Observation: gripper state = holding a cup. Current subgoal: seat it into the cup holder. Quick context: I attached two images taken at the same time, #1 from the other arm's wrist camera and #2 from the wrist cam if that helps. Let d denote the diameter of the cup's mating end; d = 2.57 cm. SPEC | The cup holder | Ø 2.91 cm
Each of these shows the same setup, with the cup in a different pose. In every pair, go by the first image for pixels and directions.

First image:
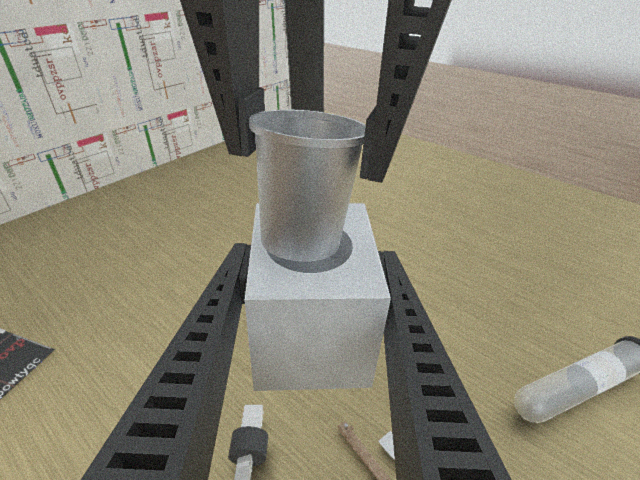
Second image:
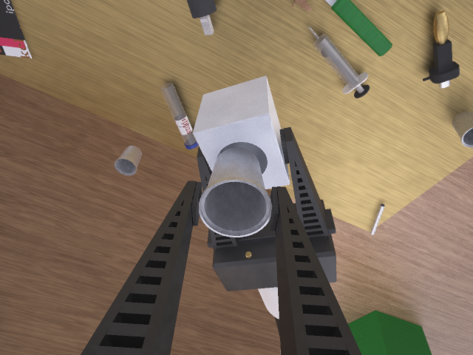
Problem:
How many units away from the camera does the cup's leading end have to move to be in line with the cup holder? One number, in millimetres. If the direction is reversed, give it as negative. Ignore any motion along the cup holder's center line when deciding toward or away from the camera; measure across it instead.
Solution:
+1
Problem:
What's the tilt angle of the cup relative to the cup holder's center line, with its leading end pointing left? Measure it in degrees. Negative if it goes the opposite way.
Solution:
+3
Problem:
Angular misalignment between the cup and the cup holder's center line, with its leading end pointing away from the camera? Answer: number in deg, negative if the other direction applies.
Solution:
-8
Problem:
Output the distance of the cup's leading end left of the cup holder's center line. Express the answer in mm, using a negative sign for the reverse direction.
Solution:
+3
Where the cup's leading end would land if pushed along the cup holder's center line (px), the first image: x=300, y=245

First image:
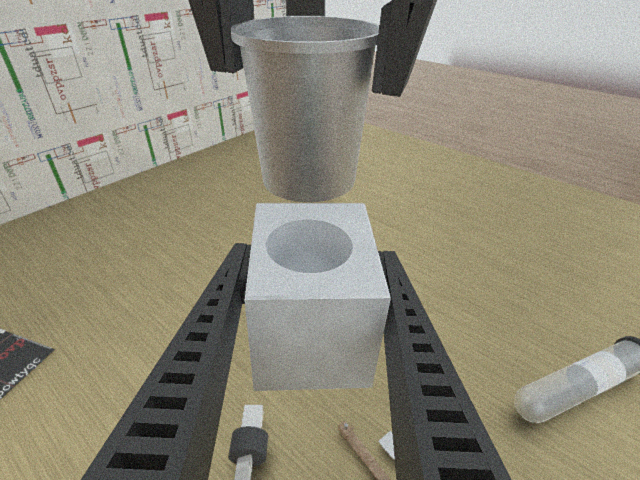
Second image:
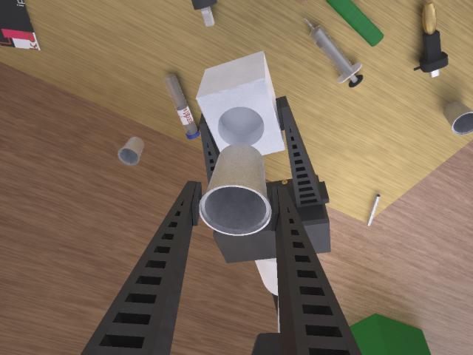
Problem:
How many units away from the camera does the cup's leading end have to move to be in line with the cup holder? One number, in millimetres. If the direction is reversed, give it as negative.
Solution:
+6
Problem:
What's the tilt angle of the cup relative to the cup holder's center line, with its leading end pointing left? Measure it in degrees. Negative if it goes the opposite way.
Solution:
-2
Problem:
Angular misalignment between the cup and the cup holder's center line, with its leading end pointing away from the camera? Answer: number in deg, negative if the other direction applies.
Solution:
-1
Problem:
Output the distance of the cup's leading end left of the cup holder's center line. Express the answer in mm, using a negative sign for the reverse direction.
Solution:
+1
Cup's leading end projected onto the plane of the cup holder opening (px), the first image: x=307, y=254

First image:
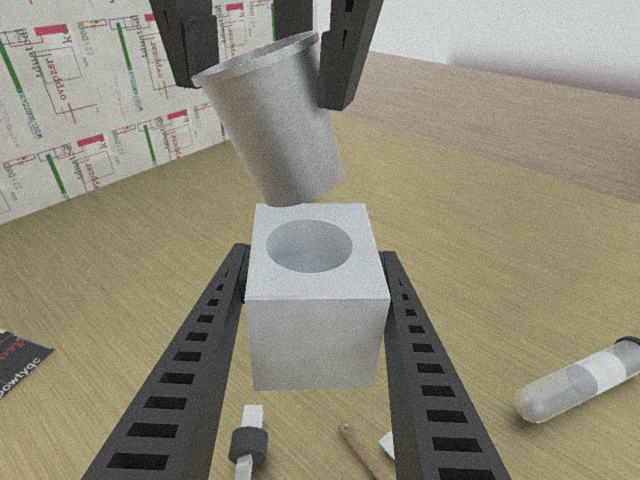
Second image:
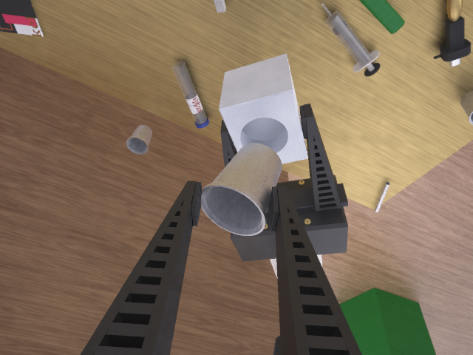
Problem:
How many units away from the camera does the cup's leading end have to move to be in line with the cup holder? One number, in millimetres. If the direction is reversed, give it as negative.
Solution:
-1
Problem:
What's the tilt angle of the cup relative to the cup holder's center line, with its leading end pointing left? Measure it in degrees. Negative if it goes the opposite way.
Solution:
-20
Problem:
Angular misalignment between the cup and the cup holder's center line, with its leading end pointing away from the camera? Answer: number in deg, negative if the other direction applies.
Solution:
-6
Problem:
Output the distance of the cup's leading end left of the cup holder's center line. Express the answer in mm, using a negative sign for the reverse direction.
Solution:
+3
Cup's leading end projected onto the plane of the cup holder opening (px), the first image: x=301, y=242

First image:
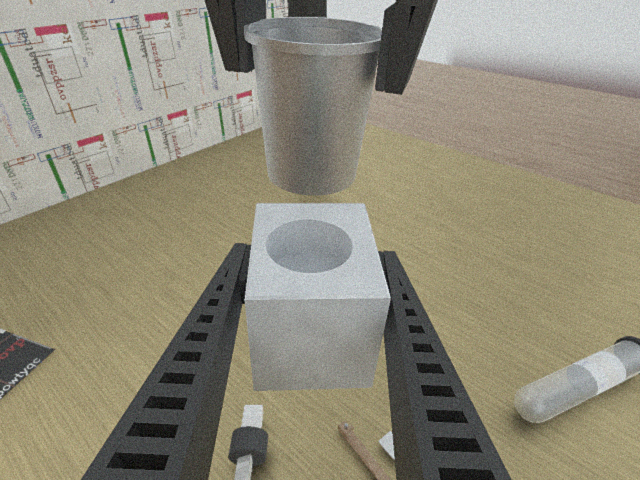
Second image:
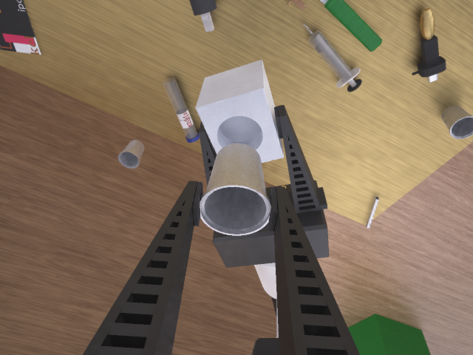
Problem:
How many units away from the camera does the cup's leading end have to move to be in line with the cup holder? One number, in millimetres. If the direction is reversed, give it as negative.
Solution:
0
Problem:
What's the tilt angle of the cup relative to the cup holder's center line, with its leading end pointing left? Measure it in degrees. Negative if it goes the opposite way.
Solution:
0
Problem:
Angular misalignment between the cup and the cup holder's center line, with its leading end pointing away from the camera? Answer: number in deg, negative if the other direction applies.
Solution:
0
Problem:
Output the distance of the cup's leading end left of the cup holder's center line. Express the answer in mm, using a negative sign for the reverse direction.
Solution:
0
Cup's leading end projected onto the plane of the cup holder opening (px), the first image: x=309, y=244

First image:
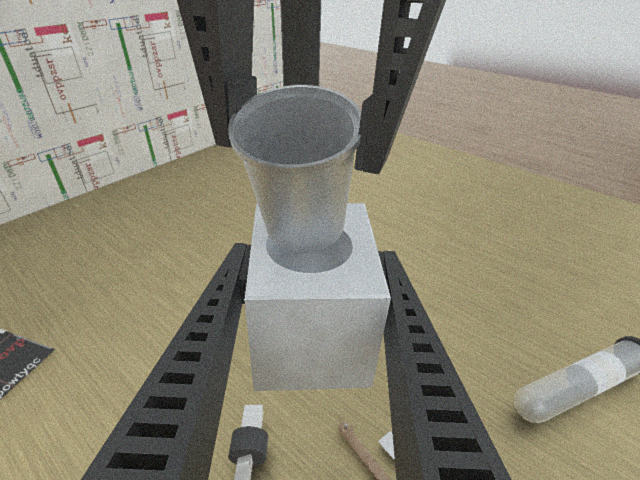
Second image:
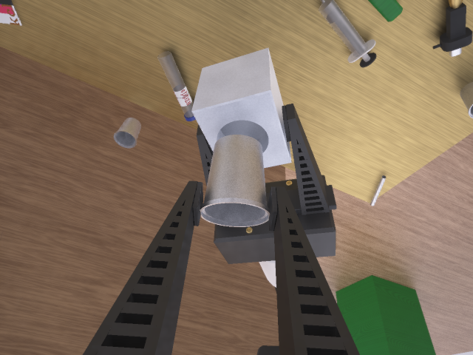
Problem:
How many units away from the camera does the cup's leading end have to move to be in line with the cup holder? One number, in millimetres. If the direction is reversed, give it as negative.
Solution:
-2
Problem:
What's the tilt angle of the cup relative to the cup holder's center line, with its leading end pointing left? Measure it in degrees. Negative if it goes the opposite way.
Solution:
-4
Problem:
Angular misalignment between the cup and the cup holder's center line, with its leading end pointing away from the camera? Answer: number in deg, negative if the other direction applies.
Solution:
+14
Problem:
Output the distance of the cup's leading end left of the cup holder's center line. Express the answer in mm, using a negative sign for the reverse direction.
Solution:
+2
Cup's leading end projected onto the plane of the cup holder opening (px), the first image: x=304, y=240
